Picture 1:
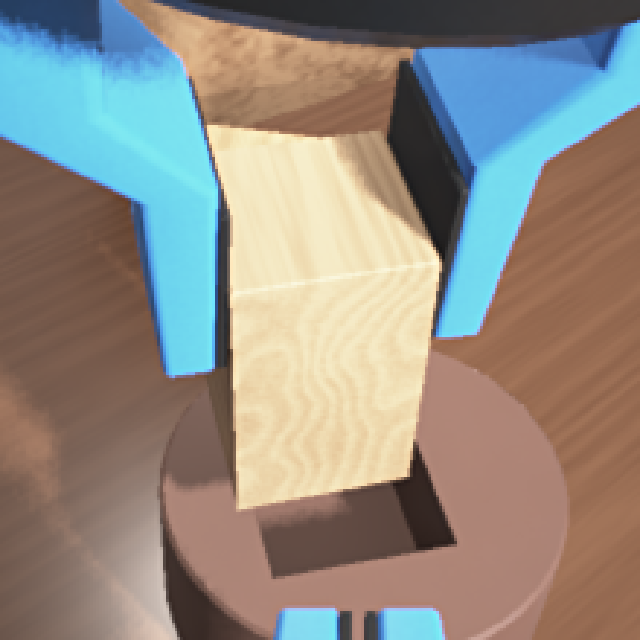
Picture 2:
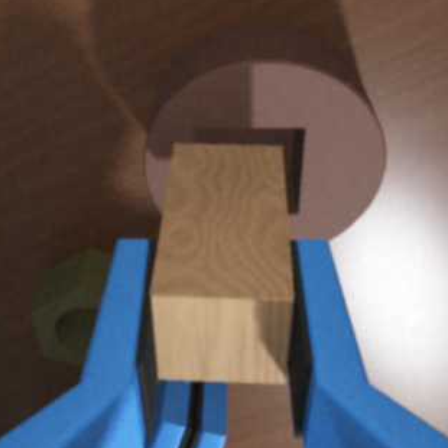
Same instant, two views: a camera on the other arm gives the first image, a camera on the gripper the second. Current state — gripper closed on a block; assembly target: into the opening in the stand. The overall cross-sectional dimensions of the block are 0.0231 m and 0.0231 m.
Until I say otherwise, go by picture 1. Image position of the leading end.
(303, 426)
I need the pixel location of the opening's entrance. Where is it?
(341, 486)
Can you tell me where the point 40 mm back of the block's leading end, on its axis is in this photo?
(311, 209)
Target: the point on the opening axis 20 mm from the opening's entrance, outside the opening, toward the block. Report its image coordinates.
(352, 391)
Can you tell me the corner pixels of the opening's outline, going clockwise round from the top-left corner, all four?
(233, 432), (401, 406), (457, 544), (272, 579)
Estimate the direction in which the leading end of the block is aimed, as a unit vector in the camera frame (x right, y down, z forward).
[-0.05, 0.66, 0.75]
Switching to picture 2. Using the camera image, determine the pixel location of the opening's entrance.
(248, 173)
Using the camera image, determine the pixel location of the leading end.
(227, 184)
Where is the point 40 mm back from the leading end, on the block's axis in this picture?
(221, 339)
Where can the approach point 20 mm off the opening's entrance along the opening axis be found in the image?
(252, 229)
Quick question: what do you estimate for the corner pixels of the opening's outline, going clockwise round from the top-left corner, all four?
(193, 127), (305, 127), (298, 214), (195, 214)
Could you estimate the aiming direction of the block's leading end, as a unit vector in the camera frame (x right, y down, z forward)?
[0.04, -0.55, 0.84]
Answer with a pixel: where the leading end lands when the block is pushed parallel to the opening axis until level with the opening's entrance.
(227, 159)
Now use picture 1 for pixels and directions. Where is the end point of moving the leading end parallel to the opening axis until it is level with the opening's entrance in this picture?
(300, 470)
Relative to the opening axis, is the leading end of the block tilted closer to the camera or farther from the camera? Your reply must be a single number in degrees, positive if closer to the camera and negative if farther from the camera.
-3.8
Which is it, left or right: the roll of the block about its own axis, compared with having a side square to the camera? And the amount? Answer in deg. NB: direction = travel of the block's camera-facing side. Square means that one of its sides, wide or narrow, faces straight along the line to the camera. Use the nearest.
Right, 15.3°
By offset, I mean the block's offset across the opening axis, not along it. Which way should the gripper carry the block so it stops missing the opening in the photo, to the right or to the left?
It should carry it to the right.
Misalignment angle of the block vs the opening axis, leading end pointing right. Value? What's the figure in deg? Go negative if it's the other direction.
1.2
